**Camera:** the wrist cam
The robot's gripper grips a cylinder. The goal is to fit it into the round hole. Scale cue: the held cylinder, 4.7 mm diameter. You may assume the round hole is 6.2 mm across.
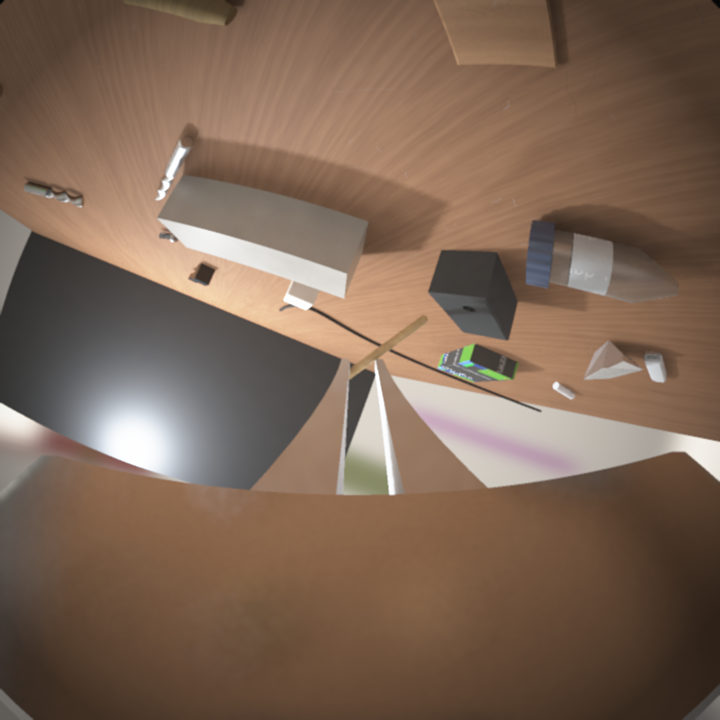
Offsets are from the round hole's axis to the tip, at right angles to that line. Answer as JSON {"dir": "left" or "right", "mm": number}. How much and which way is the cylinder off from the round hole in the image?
{"dir": "left", "mm": 18.5}

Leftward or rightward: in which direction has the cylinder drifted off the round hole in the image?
Leftward

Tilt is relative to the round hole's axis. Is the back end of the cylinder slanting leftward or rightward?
It slants leftward.

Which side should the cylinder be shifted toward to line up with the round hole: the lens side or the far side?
the lens side
